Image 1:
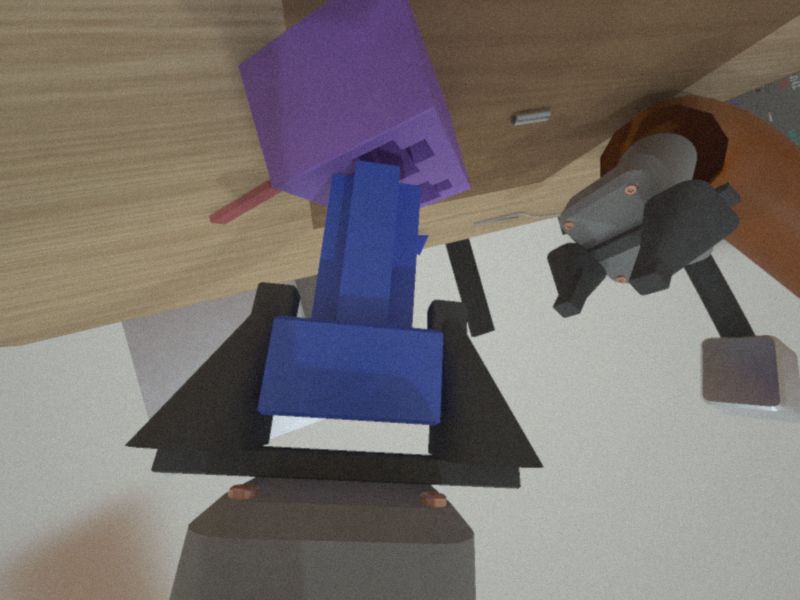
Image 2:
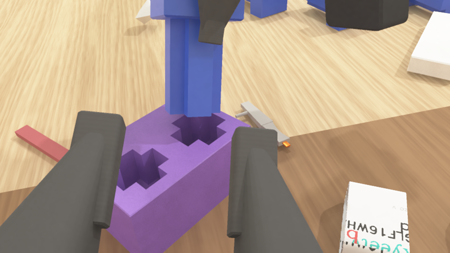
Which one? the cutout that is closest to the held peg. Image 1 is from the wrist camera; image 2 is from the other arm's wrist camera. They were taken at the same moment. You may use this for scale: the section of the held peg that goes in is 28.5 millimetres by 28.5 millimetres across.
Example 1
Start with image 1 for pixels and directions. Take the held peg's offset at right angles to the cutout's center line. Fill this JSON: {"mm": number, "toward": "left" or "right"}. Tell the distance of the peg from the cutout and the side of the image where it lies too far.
{"mm": 6.6, "toward": "left"}

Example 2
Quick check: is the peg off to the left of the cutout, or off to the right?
It's off to the left.

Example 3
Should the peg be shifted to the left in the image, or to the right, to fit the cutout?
It should be shifted to the right.

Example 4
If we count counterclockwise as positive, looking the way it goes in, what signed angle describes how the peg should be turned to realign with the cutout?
28°

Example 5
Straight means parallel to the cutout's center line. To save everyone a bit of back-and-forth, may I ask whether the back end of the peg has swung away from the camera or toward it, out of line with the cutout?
Toward

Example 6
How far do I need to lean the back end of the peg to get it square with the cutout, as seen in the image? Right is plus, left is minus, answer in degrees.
18°

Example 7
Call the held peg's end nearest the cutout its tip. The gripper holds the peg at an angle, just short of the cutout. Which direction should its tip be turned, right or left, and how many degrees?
Left, 18 degrees

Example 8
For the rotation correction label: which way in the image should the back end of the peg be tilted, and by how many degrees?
Right, 18°
